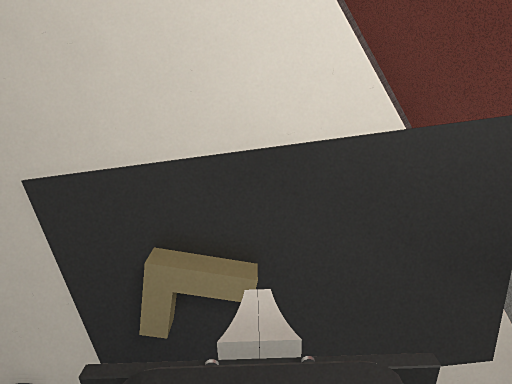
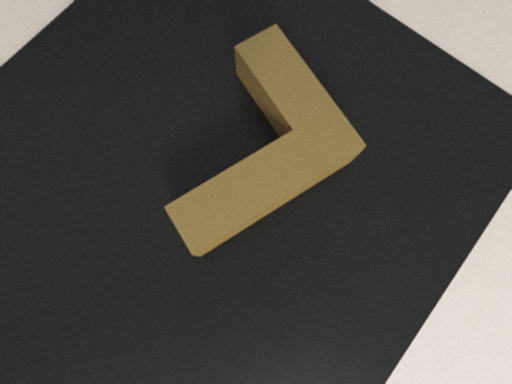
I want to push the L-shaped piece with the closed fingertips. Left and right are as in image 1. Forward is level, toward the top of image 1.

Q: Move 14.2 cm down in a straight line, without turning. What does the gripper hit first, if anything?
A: The table
